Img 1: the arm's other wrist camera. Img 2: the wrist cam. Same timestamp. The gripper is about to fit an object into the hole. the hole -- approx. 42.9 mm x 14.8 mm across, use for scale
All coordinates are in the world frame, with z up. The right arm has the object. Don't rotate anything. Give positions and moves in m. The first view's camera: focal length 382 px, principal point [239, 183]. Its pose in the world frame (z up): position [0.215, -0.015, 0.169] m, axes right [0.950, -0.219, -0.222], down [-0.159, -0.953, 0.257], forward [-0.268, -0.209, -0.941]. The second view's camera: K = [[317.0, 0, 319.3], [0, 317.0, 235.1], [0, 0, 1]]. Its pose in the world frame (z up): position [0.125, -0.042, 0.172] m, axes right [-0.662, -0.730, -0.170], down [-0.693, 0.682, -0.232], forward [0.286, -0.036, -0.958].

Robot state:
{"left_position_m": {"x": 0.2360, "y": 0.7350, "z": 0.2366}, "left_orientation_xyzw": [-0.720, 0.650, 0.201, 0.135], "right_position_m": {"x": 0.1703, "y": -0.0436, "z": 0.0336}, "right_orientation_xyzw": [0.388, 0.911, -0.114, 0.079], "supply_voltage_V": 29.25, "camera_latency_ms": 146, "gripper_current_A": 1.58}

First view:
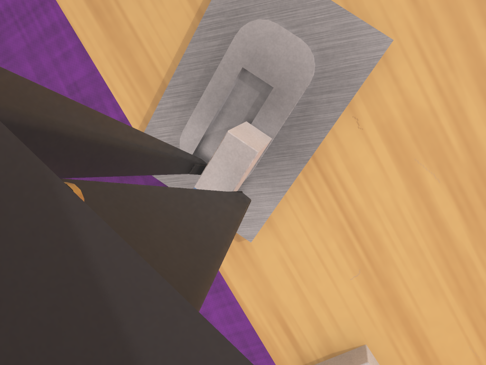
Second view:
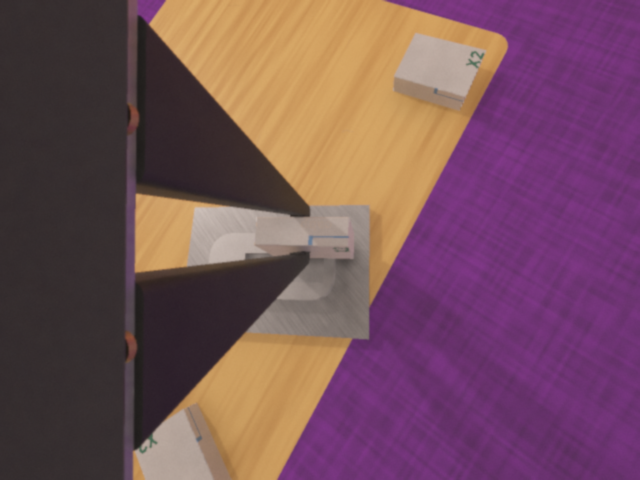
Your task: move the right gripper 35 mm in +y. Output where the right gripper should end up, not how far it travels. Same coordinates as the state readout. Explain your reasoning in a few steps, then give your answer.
Now at {"x": 0.1703, "y": -0.0436, "z": 0.0336}
Move by {"x": 0.0000, "y": 0.0350, "z": 0.0000}
x: 0.1703 + 0.0000 = 0.1703
y: -0.0436 + 0.0350 = -0.0086
z: 0.0336 + 0.0000 = 0.0336
=> {"x": 0.1703, "y": -0.0086, "z": 0.0336}
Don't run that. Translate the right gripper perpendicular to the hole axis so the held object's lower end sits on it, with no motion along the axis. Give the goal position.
{"x": 0.1735, "y": -0.0241, "z": 0.0336}
